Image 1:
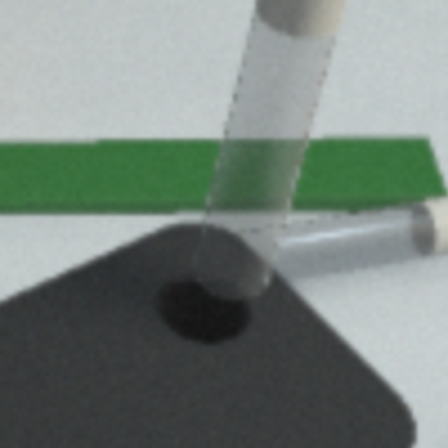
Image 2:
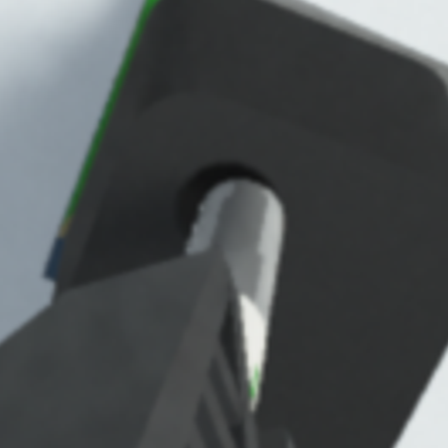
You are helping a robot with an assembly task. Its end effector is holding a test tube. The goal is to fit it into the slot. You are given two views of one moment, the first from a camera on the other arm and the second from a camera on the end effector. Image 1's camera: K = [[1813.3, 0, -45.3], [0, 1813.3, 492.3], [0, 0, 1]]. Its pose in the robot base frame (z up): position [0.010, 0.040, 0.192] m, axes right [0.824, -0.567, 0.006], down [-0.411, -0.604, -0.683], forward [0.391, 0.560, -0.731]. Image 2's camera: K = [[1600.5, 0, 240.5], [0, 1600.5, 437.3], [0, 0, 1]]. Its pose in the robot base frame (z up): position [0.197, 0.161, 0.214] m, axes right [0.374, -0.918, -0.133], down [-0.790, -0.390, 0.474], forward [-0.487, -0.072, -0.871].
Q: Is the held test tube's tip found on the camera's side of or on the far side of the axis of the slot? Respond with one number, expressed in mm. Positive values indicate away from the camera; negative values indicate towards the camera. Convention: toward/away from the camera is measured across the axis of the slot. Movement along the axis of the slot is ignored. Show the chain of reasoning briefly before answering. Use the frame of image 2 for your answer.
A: Image 2: leading end at (241, 219), slot at (227, 210)
Image 1: leading end at (229, 277), slot at (203, 307)
Let g be the gap along the axis, d the offset away from image 2's camera, and s the offset to the right in image 2
s ≈ 1.6 mm
In image 2 it looks 0.8 mm out along the axis: 0.4 g + 0.92 d - 0.01 s = 0.8
In image 1 it looks 4.3 mm out along the axis: 0.69 g - 0.69 d - 0.22 s = 4.3
Solving: g = 5.3 mm, d = -1.4 mm
So: -1.4
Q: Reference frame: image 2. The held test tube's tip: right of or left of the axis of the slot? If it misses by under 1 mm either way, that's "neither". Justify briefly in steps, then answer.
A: Leading end at (241, 219), slot at (227, 210)
Gap along the axis ≈ 5.3 mm
Pushed straight in, it lands at (241, 199)
Its miss has a component of 14.7 px right
Scale that way ≈ 9.03 px/mm
Offset = 14.7 / 9.03 = 1.6 mm
So: Right
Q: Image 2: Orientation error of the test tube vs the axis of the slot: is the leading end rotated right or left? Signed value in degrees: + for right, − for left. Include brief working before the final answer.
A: Leading end at (241, 219)
10 mm back along its center line: (234, 247)
If it were straight, that would be at (241, 258)
The difference has a component of 7.1 px left
At about 9.78 px/mm, that's 7.1 / 9.78 = 0.7 mm
Its back end leans asin(0.7 / 10) = 4° that way, so its leading end points right
So: 4
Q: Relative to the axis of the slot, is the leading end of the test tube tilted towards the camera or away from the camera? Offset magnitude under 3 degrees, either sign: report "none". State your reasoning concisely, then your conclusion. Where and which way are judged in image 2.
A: If it were straight, the test tube would be seen about 24° from end-on
It's seen about 17° from end-on
Its back end leans 24 - 17 = 7° towards the camera, so its leading end points away from the camera
So: Away
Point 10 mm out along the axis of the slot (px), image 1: (219, 250)
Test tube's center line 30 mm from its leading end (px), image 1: (286, 58)
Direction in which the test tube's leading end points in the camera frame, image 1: [-0.10, 0.70, 0.71]
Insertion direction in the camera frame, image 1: [-0.09, 0.59, 0.80]
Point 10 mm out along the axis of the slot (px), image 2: (226, 249)
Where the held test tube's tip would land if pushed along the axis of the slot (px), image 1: (220, 307)
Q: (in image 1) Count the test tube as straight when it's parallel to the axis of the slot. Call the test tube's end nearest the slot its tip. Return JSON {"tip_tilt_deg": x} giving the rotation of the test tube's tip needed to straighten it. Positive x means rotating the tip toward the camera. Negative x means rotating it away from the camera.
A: {"tip_tilt_deg": -8}
